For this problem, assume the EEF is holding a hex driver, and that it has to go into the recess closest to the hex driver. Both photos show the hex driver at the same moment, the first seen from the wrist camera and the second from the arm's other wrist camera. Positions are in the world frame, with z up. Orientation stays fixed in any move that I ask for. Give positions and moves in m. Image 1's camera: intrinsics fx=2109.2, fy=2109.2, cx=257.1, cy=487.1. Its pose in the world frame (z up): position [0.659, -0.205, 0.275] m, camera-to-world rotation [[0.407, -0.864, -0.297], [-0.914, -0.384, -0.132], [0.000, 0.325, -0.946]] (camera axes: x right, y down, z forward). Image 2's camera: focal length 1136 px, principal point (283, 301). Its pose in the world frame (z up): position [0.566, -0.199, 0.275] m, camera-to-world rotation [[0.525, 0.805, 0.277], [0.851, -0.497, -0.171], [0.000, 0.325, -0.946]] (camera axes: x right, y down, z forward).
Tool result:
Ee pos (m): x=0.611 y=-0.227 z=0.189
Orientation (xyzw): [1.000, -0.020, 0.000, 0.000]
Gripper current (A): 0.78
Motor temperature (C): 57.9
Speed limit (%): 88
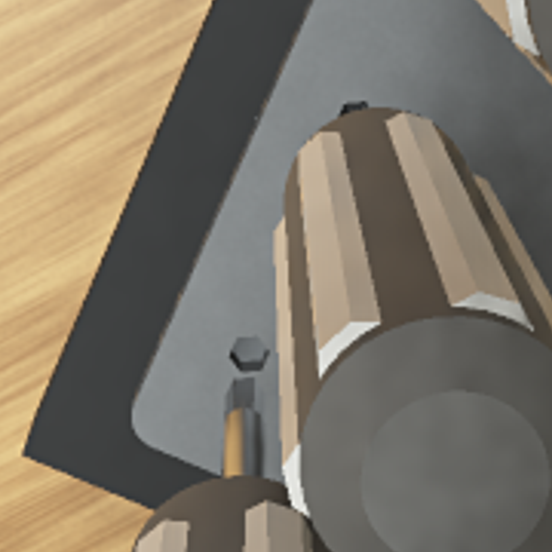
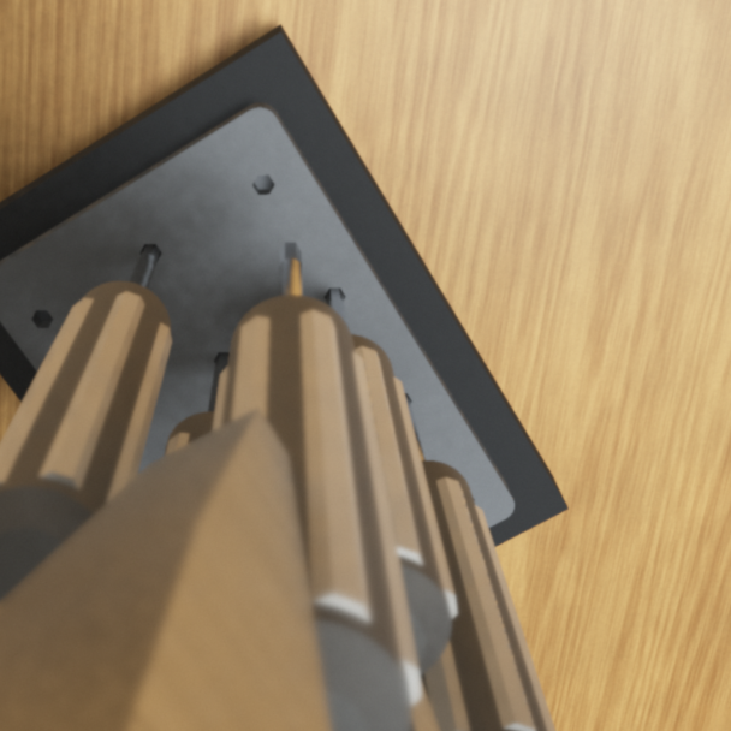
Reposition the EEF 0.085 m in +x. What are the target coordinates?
x=0.696 y=-0.227 z=0.189
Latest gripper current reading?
0.78 A
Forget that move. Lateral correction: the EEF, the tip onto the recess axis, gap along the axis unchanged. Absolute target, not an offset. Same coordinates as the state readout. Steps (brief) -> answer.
Now at x=0.611 y=-0.227 z=0.189
Move by x=-0.005 y=-0.003 z=0.000
x: 0.611 - 0.005 = 0.606
y: -0.227 - 0.003 = -0.230
z: 0.189 + 0.000 = 0.189
Final answer: x=0.606 y=-0.230 z=0.189
